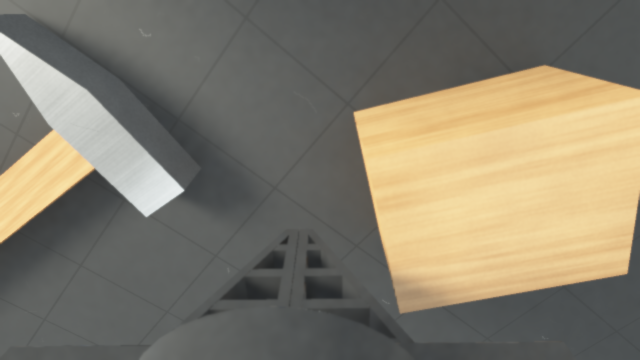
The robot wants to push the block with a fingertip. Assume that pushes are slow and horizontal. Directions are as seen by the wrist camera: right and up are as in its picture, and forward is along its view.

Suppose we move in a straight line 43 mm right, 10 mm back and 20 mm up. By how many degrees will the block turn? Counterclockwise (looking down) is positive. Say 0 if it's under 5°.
-15

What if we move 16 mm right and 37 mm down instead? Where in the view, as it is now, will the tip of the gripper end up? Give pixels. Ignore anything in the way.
[347, 348]

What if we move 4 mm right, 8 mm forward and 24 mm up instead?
[312, 176]

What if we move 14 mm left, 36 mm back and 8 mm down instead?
[234, 301]

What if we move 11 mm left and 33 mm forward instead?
[279, 230]

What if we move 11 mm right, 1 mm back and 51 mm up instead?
[332, 96]
